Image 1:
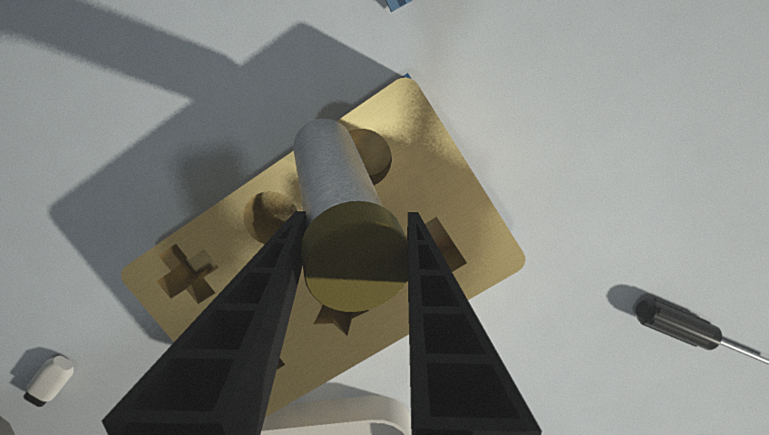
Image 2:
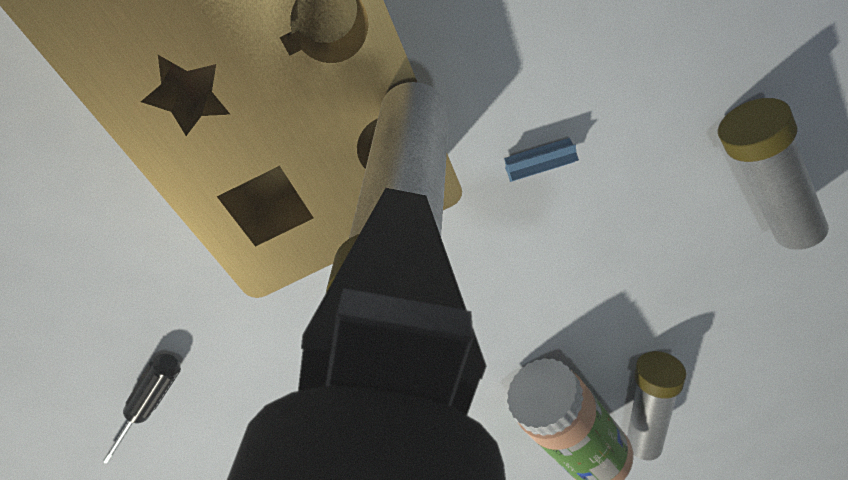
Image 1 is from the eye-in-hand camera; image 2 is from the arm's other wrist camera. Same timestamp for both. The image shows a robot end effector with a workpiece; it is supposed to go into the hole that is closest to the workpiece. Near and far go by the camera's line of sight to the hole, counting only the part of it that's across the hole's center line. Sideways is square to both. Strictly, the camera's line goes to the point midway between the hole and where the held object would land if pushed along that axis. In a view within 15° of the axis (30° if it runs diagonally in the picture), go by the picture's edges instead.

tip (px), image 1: [323, 147]
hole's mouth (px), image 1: [361, 158]
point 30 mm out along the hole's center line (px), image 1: [356, 169]
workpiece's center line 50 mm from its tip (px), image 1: [337, 194]
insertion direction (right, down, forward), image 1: [0.03, -0.26, 0.97]
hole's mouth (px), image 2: [390, 147]
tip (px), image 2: [414, 113]
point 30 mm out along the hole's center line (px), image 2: [404, 178]
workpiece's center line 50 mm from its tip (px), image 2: [403, 190]
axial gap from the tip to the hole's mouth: 5.2 mm
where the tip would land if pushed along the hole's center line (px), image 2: [411, 109]
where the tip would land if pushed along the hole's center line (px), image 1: [324, 145]

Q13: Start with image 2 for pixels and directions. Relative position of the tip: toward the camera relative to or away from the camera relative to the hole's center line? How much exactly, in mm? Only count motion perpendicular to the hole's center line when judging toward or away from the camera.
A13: toward, 10.9 mm

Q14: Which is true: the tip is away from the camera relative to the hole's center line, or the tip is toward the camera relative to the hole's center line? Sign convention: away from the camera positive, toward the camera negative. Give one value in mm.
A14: -10.9

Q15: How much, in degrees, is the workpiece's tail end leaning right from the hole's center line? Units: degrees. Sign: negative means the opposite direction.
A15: -20

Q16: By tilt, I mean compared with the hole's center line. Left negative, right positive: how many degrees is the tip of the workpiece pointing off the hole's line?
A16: 20°

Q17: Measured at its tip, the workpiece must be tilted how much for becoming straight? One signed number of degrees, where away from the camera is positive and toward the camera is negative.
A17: +3°

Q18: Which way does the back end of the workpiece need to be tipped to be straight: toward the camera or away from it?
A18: The back end needs to be tipped toward the camera.
